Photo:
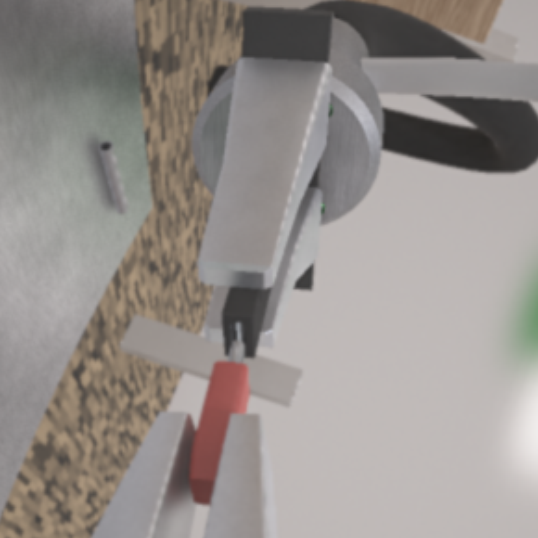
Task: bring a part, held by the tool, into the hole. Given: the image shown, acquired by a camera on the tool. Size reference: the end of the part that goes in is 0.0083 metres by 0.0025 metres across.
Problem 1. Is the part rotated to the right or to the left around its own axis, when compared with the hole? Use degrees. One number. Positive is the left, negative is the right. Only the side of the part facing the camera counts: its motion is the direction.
-2

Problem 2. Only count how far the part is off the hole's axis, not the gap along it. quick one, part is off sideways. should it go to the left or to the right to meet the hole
to the left

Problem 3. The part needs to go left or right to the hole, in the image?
Left

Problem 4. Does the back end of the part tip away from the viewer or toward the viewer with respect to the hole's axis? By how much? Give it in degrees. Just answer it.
away, 2 degrees

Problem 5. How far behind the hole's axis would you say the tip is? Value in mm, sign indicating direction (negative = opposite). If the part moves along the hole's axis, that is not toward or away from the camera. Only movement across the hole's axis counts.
+1

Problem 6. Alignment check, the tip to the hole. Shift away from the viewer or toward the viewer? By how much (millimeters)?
toward, 1 mm

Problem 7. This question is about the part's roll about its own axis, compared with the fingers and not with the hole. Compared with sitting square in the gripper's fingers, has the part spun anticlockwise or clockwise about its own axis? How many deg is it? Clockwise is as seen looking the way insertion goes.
clockwise, 8 degrees
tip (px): (238, 353)
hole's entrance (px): (238, 337)
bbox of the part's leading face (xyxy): [232, 339, 244, 366]
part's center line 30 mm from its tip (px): (210, 476)
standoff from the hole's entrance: 3 mm
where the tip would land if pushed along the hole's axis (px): (241, 343)
